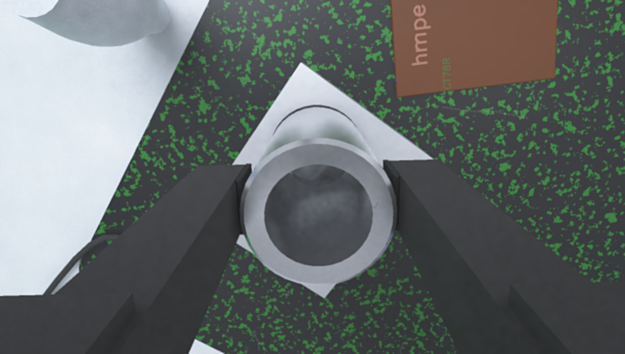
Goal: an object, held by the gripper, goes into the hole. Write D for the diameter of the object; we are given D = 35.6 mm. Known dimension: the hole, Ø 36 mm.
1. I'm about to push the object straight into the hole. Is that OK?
Yes. It's lined up and straight, so slide it straight in.

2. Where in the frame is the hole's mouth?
(316, 151)

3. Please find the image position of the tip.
(317, 155)

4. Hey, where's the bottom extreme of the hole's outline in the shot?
(316, 195)

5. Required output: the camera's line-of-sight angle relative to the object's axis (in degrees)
13

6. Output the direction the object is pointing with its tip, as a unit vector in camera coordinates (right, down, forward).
[0.01, -0.27, 0.96]

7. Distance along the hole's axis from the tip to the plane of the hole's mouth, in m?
Can't tell exactly from nearly end-on: about 0.000 to 0.016 m. A look from the side would settle it.

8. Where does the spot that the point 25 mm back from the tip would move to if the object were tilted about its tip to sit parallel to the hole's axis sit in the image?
(317, 173)

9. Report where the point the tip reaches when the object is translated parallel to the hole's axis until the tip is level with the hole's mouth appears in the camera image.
(317, 152)
